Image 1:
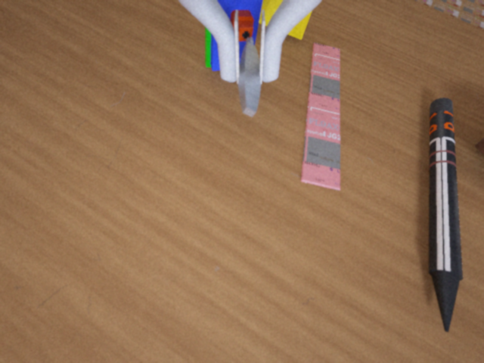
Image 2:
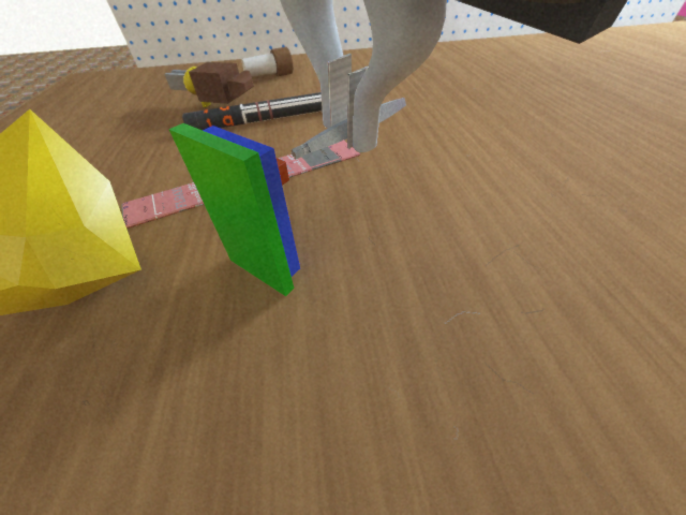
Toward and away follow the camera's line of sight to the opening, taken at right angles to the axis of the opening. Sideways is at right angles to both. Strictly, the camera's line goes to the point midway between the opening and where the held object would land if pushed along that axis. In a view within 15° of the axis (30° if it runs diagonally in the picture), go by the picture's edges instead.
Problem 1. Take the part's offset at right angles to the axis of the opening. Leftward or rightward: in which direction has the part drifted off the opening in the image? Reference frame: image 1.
Rightward

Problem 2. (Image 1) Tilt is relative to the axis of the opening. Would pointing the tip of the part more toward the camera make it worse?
No

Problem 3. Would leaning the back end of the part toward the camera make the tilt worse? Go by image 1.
Yes

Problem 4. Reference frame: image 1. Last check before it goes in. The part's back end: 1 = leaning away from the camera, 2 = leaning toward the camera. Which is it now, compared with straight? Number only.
2

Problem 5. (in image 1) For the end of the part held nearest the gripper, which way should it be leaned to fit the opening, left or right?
right

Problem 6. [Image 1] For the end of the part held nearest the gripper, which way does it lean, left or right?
left

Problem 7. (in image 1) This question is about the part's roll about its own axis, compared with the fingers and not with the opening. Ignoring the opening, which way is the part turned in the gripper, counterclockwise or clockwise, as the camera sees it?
It's turned clockwise in the gripper.

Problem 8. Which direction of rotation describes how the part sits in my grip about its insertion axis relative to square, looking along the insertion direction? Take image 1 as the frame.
Clockwise

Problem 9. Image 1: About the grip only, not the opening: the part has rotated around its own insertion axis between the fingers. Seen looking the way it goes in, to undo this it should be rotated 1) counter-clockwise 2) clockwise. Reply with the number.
1

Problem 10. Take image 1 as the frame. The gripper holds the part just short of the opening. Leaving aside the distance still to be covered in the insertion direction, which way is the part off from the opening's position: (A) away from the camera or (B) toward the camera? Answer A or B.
B
